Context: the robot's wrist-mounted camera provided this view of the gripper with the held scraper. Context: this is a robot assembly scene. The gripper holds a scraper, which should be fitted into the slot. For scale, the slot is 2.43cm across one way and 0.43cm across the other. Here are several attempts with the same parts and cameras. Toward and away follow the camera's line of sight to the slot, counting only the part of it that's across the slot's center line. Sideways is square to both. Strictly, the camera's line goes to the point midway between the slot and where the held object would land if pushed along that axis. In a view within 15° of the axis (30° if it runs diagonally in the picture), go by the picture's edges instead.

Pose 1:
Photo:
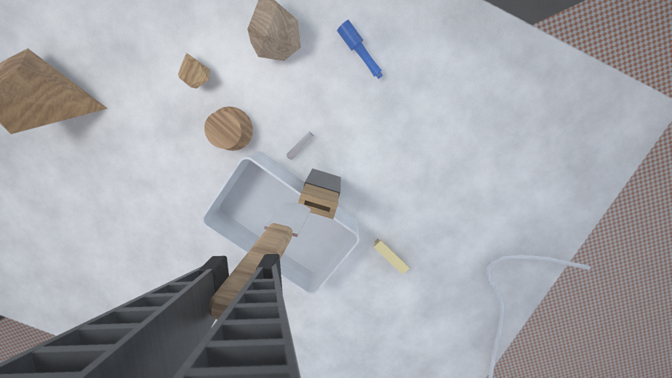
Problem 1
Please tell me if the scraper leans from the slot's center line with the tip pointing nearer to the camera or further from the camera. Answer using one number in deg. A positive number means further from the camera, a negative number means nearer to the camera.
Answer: -2
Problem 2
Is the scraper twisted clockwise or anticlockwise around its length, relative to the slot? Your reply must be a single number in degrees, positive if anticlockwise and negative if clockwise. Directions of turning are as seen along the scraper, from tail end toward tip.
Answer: 4
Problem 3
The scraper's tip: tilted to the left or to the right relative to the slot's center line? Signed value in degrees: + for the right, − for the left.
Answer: 3

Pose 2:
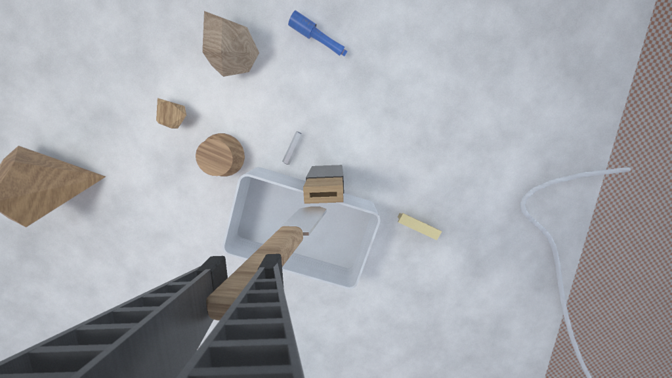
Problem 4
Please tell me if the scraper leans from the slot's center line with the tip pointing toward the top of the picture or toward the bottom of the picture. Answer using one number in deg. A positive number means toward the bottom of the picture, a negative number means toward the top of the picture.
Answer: -1
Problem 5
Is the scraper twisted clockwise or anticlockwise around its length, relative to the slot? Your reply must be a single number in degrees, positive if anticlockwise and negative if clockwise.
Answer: 0
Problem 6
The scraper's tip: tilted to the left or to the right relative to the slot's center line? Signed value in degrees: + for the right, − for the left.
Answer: 11

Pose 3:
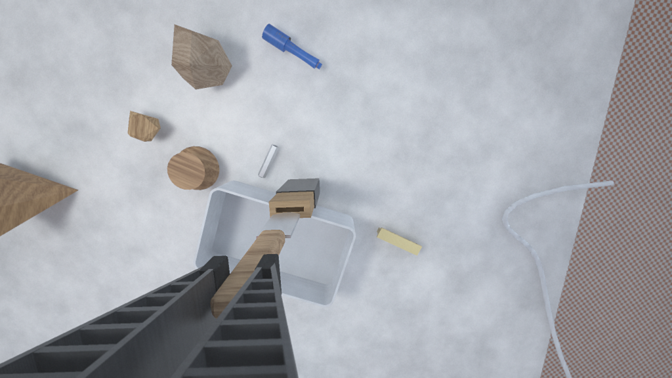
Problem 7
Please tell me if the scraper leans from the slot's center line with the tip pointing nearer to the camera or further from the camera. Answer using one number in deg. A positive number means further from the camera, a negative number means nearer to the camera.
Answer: 0
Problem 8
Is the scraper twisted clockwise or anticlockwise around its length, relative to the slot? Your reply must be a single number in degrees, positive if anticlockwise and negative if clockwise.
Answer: 0
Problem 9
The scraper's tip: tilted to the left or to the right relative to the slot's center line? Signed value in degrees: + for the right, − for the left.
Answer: 0

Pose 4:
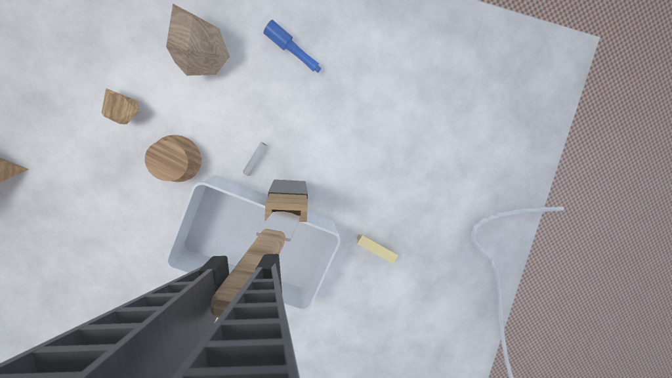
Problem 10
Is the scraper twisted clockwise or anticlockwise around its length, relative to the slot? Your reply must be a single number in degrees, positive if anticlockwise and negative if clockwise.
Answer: -7
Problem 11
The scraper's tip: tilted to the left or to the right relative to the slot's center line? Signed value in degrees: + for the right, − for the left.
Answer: 7

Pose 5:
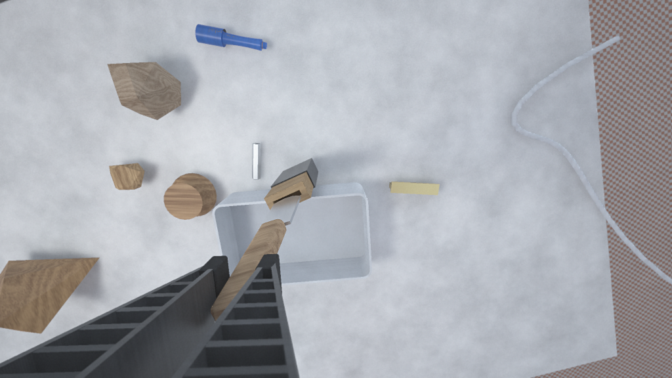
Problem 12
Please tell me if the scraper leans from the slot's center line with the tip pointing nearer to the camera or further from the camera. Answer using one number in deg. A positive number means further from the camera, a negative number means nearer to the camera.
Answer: -4
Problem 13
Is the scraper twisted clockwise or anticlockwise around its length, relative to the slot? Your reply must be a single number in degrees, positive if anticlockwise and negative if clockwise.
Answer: -6
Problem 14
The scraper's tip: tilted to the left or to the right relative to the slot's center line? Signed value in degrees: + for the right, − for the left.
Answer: 0

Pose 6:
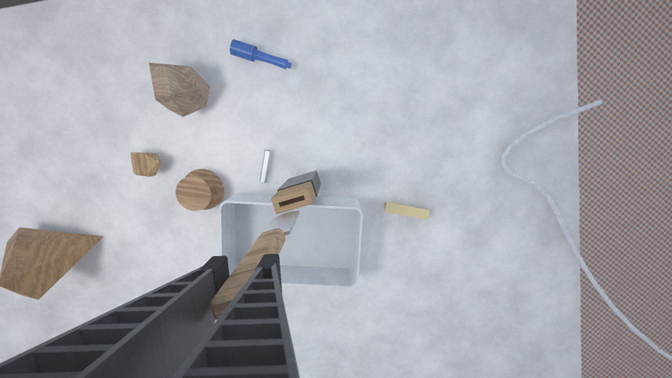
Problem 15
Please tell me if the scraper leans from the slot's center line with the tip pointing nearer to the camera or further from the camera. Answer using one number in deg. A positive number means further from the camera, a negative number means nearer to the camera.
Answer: 0
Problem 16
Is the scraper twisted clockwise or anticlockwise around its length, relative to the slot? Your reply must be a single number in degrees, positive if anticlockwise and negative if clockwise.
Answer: 0
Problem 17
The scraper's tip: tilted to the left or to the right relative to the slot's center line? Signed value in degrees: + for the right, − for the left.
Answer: 0
